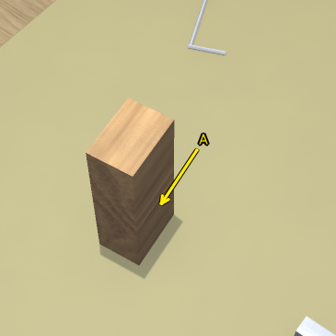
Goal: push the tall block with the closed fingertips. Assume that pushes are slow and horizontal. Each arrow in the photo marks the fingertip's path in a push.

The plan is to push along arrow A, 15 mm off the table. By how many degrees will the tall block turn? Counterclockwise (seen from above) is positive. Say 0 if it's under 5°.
-8
